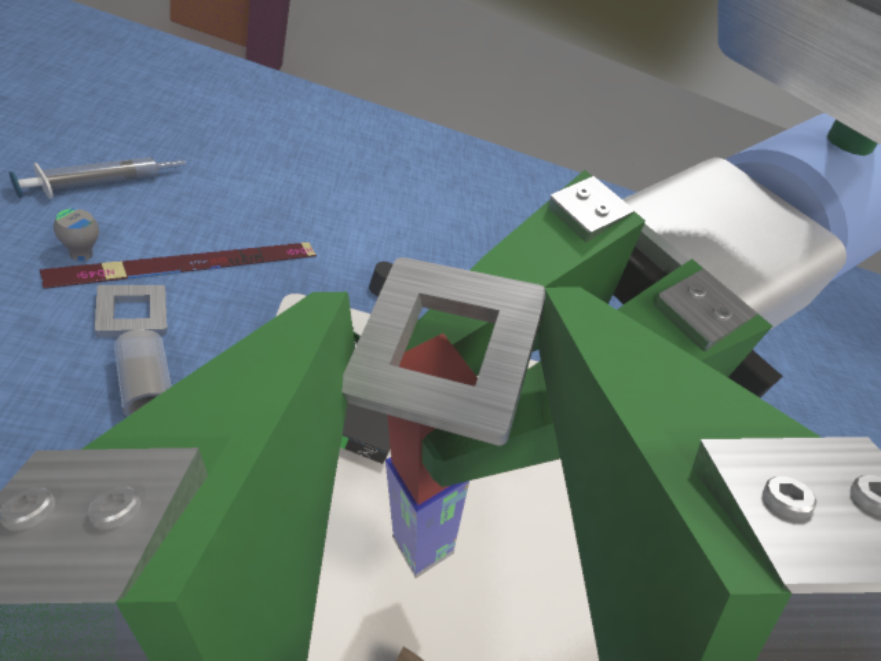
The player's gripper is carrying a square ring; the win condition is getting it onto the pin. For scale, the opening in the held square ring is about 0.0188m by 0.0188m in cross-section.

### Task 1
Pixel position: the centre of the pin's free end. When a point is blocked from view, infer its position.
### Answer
x=432, y=373

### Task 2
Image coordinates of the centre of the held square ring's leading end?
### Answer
x=448, y=350

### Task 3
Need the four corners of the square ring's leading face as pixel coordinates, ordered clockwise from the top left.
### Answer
x=401, y=271, x=546, y=301, x=505, y=448, x=343, y=402

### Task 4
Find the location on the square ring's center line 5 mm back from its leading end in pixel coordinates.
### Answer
x=445, y=339

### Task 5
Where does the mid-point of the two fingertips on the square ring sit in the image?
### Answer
x=446, y=319

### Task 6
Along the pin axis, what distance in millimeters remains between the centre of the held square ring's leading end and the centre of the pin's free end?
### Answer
7 mm

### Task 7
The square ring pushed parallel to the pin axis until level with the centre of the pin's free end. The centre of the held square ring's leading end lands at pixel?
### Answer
x=446, y=366

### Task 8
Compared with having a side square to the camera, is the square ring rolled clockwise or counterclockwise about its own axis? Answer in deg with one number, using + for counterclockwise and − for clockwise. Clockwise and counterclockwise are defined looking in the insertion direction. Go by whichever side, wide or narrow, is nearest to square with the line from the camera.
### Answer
-28

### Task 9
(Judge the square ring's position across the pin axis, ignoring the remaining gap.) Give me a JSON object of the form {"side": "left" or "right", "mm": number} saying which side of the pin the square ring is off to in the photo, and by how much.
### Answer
{"side": "right", "mm": 3}

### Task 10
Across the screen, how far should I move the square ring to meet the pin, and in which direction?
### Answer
3 mm to the left

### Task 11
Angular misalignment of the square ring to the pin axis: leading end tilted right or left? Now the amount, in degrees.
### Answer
right, 8°

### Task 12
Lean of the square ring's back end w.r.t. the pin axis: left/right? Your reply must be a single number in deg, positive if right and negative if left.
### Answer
-8

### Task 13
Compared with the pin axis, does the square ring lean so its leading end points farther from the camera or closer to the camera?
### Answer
farther

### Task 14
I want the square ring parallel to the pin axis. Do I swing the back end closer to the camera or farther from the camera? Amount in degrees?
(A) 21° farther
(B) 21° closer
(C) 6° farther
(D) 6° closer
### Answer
C

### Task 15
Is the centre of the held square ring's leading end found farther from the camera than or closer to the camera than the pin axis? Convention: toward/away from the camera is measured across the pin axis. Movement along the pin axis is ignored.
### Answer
farther

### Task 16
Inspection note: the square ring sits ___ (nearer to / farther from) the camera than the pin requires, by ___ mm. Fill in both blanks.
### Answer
Farther from, 2 mm

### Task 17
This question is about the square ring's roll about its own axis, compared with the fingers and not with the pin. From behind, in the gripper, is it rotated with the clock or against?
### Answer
with

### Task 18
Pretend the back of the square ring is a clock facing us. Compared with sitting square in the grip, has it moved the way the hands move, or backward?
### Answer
It has moved the way the hands move, 19°.
